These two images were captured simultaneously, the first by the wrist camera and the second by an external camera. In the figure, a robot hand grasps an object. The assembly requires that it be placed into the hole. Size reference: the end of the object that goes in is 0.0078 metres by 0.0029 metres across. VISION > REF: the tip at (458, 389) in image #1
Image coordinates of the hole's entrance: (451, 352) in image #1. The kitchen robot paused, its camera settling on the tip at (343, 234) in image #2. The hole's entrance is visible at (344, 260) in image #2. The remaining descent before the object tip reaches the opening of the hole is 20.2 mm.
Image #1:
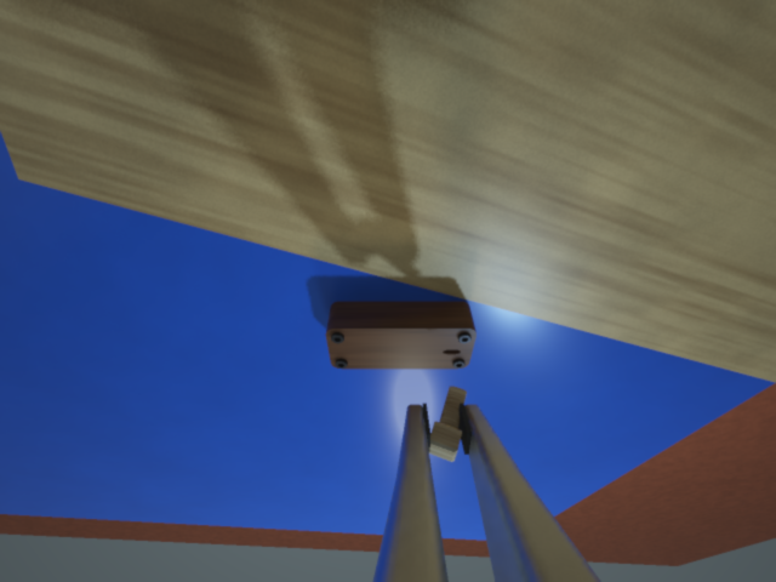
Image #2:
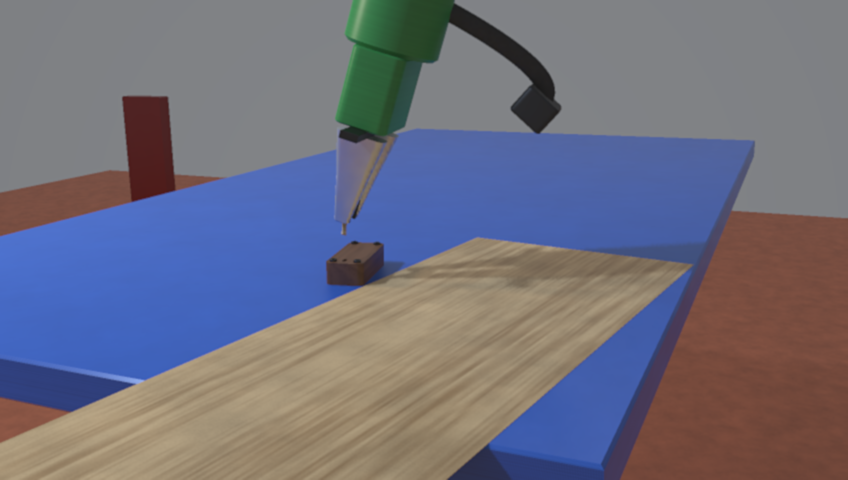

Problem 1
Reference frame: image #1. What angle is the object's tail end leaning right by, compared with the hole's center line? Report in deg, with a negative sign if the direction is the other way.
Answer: -21
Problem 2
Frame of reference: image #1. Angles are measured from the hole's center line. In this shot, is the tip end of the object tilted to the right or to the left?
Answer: It's tilted to the right.
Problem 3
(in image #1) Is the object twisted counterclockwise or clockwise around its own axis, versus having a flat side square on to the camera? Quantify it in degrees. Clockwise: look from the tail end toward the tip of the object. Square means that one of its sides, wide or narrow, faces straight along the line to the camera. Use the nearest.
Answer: Hard to tell from this view: probably between 20° clockwise and 8° counterclockwise. I'd look again from closer, or from another side.
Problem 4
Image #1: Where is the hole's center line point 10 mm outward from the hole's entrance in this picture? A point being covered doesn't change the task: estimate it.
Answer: (454, 369)
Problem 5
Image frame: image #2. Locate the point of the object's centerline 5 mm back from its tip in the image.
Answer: (344, 228)
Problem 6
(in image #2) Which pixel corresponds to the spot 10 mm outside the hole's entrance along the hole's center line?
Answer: (344, 247)
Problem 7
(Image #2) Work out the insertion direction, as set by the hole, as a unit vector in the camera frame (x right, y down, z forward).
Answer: [0.01, 0.97, 0.23]
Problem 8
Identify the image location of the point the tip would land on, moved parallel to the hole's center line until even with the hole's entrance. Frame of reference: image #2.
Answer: (344, 260)
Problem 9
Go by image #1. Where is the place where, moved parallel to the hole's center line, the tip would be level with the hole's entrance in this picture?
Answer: (451, 352)
